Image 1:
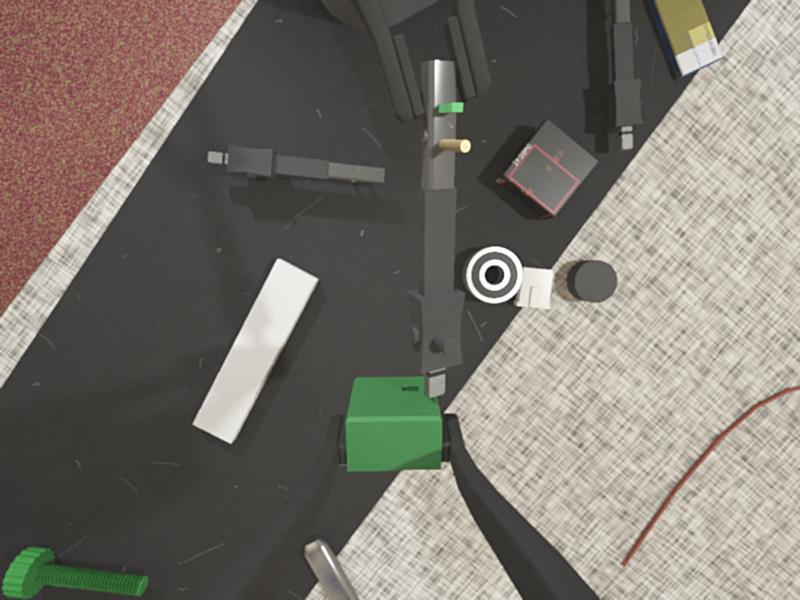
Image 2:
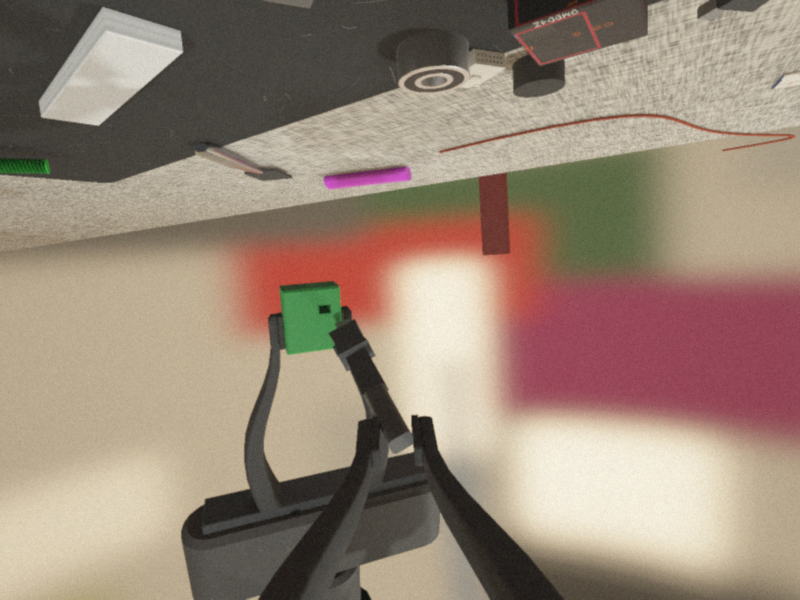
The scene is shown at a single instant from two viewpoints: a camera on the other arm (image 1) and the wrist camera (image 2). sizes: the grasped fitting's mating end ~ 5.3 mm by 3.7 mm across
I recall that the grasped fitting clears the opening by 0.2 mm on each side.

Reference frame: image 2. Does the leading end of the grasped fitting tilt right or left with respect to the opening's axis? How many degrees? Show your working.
Leading end at [340, 323]
50 mm back along its center line: [367, 375]
If it were straight, that would be at [368, 356]
The difference has a component of 0.8 px left
At about 2.53 px/mm, that's 0.8 / 2.53 = 0.3 mm
Its rear end leans asin(0.3 / 50) = 0° that way
Final answer: 0°
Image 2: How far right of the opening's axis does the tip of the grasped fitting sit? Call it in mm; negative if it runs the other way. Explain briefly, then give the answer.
Leading end at [340, 323], opening at [324, 309]
Gap along the axis ≈ 1.4 mm
Pushed straight in, it lands at [340, 323]
Its miss has a component of 14.8 px right
Scale that way ≈ 2.05 px/mm
Offset = 14.8 / 2.05 = 7.2 mm
Final answer: 7.2
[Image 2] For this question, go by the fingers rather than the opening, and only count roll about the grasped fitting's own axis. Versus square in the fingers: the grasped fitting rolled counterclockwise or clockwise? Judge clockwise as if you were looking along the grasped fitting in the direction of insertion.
counterclockwise
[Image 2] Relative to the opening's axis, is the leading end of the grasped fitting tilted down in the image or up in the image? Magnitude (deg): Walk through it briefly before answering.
Leading end at [340, 323]
50 mm back along its center line: [367, 375]
If it were straight, that would be at [368, 356]
The difference has a component of 19.6 px down in the image
At about 2.46 px/mm, that's 19.6 / 2.46 = 8.0 mm
Its rear end leans asin(8.0 / 50) = 9° that way, so its leading end points up in the image
Final answer: up, 9°
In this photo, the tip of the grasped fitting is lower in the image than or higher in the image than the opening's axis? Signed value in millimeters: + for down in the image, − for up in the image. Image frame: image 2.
7.6
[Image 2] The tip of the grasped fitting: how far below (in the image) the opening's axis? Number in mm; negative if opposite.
7.6
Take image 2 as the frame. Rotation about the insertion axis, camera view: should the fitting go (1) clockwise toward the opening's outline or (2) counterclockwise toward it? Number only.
1
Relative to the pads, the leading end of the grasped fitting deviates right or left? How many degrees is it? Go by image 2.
left, 16°
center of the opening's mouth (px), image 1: [410, 387]
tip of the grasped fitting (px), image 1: [434, 393]
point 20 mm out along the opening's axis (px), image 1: [410, 329]
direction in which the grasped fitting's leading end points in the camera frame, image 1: [0.02, 0.93, 0.37]
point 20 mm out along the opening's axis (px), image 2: [332, 319]
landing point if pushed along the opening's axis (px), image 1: [434, 397]
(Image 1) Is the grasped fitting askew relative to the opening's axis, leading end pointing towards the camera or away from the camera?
away
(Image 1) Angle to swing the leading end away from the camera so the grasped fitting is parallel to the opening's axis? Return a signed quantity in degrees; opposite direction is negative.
-9
